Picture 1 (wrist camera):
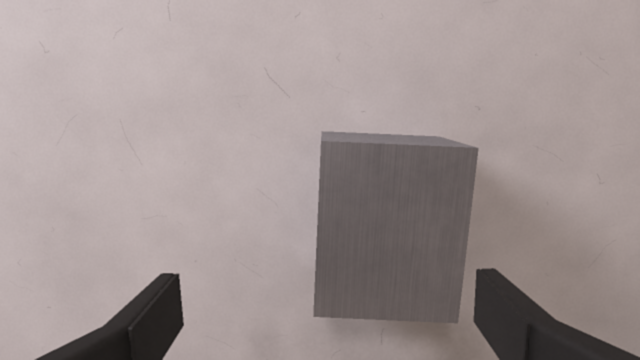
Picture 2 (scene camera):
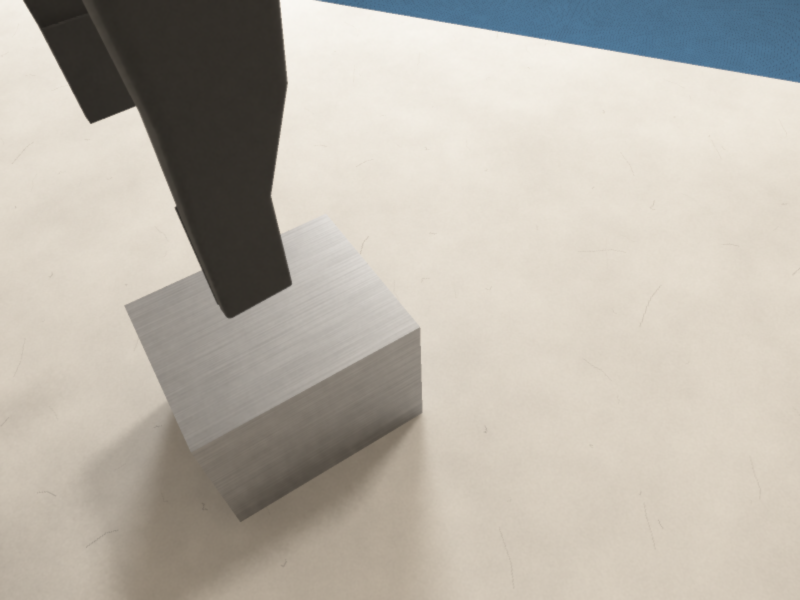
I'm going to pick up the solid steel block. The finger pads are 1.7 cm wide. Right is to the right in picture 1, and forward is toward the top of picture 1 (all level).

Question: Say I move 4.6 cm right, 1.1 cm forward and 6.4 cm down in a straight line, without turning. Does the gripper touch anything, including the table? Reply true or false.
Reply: true
